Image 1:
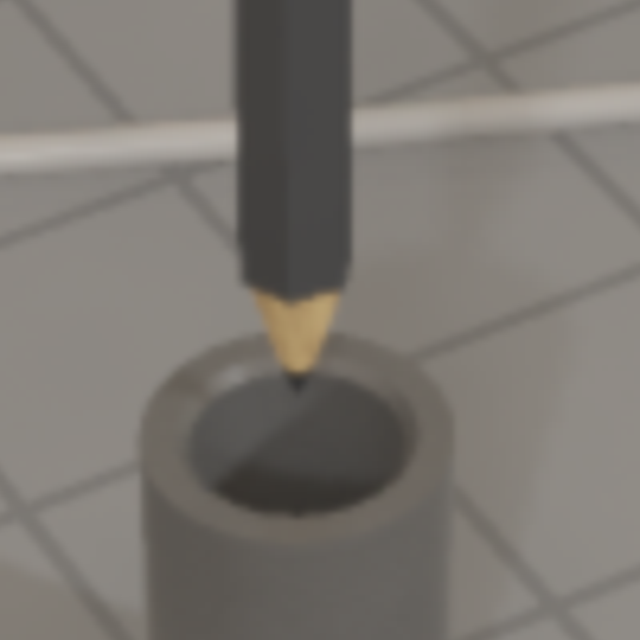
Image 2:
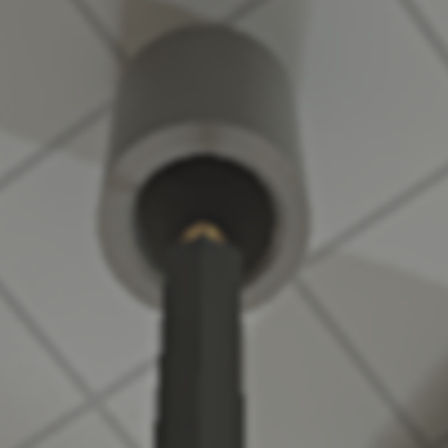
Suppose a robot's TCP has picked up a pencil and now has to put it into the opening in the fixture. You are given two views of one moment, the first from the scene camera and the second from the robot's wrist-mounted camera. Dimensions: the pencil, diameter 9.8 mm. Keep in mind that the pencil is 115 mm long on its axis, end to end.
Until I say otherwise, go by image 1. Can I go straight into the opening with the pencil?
Yes. It's lined up and straight, so guide it straight in.
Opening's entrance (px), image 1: (296, 433)
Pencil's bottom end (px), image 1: (297, 388)
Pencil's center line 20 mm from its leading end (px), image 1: (295, 199)
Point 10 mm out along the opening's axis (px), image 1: (295, 341)
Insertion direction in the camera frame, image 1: [0.08, 0.68, 0.73]
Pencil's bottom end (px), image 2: (203, 226)
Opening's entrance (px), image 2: (203, 224)
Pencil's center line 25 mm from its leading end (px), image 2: (201, 315)
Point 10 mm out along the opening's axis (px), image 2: (202, 256)
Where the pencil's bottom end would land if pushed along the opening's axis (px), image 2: (203, 214)
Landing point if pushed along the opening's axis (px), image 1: (298, 423)
